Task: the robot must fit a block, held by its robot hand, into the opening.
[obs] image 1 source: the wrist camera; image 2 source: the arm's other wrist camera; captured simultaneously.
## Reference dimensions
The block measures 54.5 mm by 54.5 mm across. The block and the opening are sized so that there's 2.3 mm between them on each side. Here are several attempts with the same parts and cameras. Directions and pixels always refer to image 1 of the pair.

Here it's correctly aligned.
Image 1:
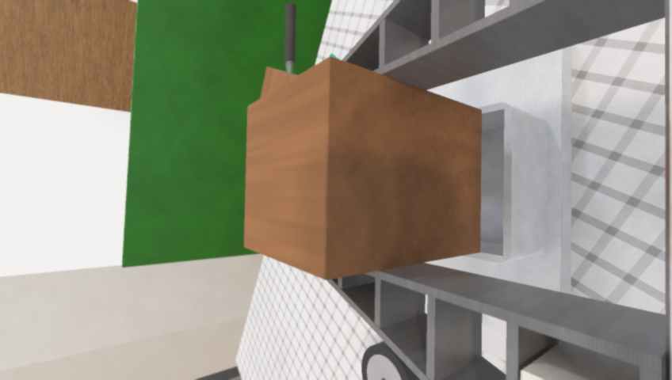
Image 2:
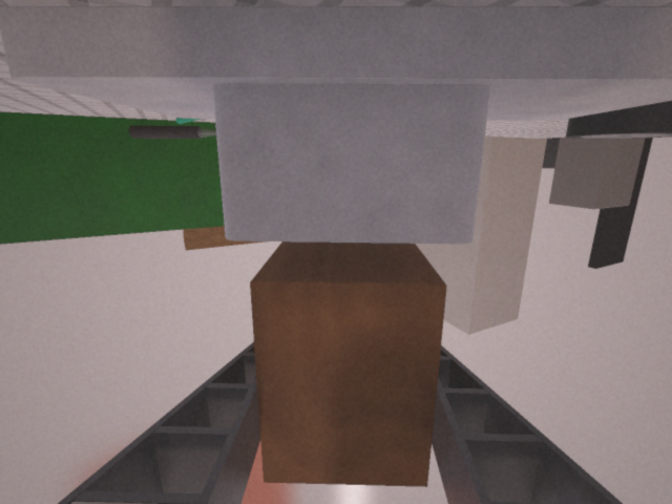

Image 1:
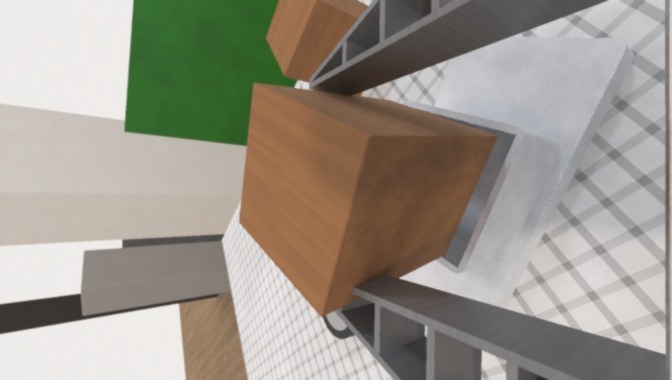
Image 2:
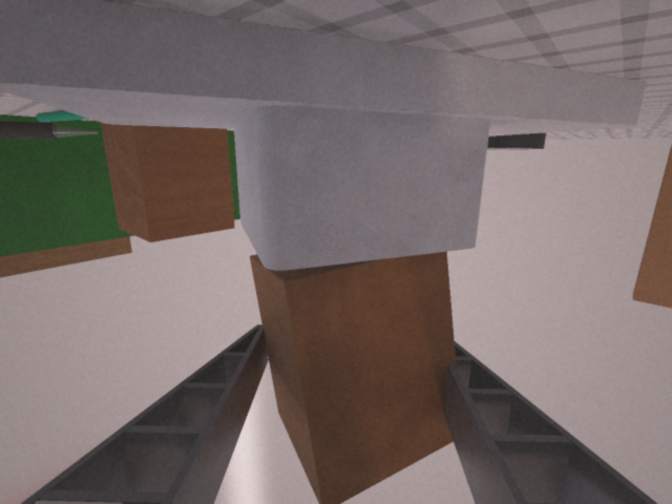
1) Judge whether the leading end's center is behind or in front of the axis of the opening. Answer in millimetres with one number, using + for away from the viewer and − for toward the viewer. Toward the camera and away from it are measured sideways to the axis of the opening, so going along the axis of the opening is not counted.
2.0
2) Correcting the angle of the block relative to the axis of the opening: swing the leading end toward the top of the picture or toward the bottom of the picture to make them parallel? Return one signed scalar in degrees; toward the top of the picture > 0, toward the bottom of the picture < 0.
-7.6
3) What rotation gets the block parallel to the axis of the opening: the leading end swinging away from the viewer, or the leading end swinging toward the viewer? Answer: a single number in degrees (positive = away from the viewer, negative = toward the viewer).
-6.3

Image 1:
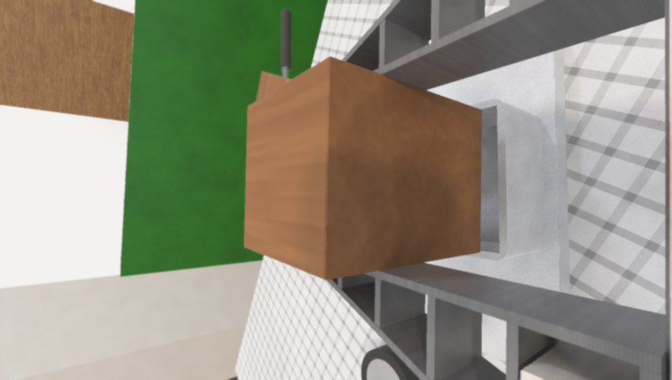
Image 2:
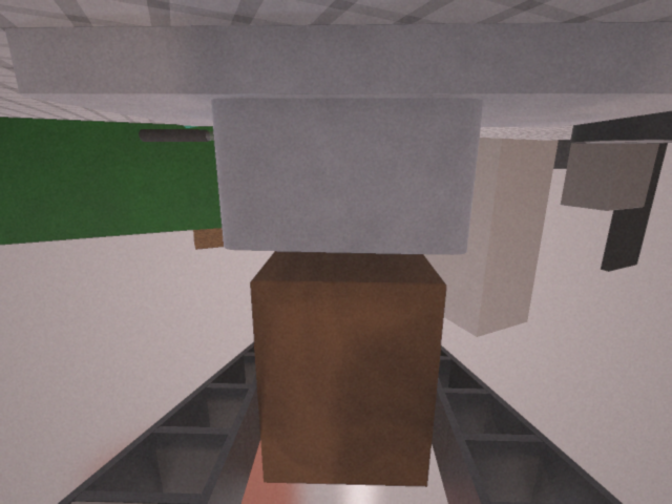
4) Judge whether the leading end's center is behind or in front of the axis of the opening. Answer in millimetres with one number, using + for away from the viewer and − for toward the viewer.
-0.8
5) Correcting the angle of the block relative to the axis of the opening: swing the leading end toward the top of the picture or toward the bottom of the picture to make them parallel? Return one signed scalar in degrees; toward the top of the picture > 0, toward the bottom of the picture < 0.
0.0
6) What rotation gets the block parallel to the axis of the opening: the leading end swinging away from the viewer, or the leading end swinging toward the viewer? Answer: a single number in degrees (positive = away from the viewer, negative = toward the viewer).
0.0

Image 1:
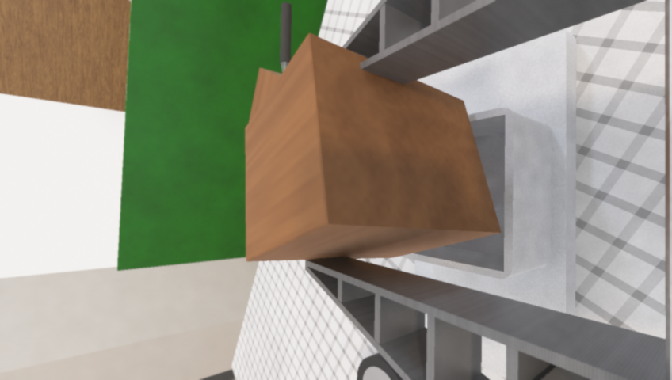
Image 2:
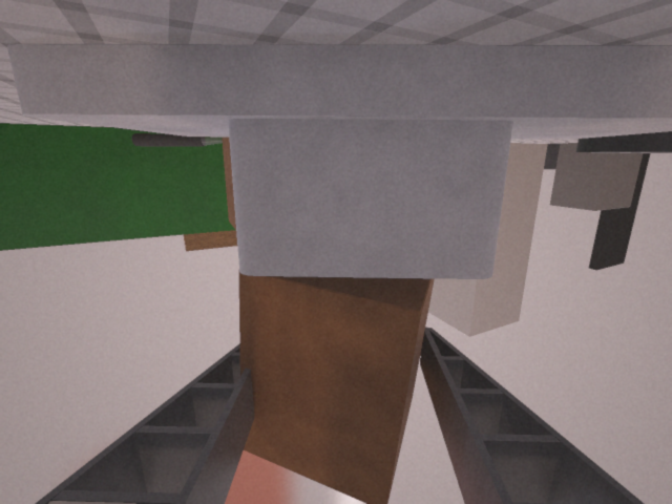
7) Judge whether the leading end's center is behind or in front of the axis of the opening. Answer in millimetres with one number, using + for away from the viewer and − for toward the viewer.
1.8
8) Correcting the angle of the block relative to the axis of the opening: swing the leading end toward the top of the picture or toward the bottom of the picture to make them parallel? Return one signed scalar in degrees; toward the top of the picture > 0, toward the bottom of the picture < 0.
4.2
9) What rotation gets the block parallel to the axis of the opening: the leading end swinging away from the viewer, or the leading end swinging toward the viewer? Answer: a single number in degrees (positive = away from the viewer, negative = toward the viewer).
3.2

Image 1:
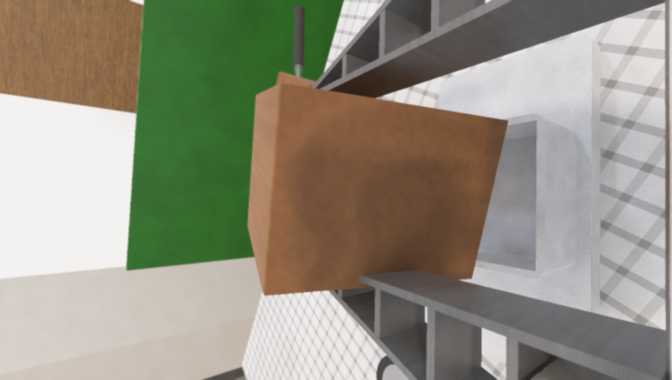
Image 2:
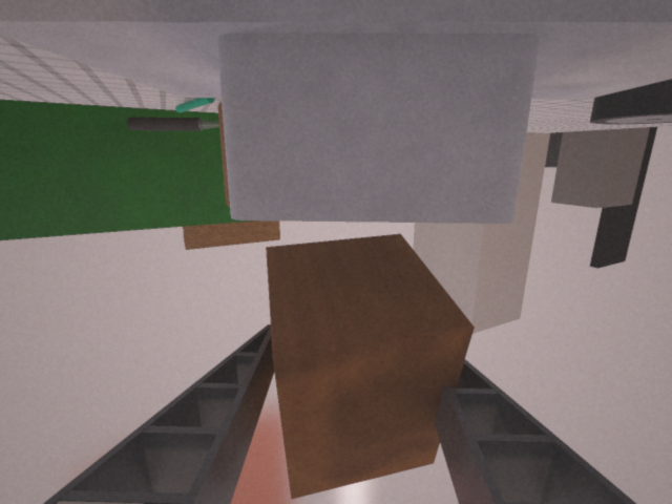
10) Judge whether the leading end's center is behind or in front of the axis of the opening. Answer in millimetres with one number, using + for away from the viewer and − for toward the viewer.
-2.1
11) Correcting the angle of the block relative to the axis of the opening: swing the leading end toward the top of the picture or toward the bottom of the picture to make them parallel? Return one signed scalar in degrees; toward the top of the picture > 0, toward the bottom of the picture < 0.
0.1
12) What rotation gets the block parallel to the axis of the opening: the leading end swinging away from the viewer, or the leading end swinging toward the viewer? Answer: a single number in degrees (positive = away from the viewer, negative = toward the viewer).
15.6

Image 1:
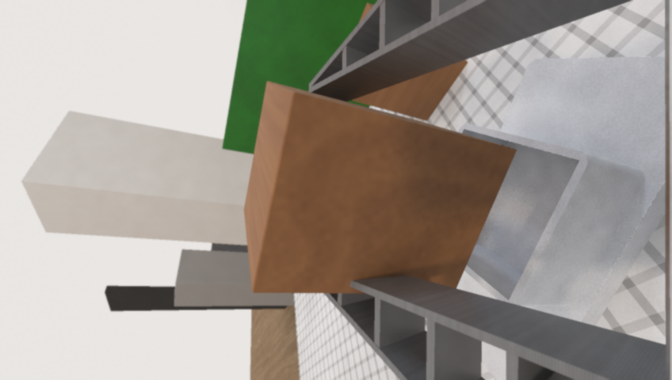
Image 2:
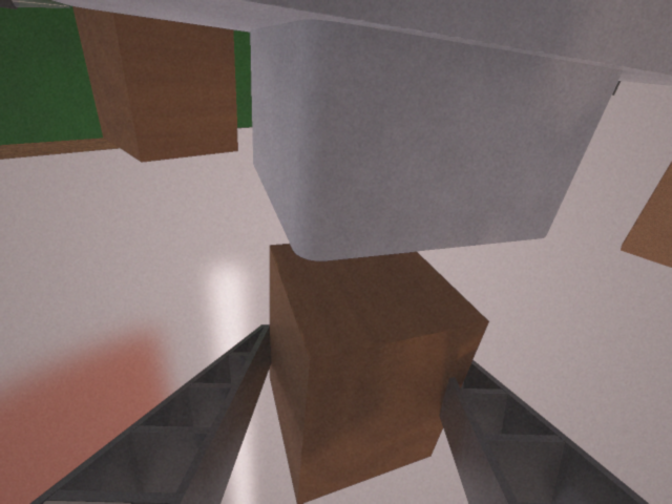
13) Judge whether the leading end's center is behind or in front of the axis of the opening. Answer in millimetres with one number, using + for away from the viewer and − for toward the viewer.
-1.9
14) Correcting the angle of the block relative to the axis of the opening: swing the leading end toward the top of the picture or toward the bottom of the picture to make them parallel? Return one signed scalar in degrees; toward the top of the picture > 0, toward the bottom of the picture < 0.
-0.1
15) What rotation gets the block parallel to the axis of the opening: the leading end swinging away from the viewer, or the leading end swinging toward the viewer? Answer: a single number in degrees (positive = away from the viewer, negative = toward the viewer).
0.4
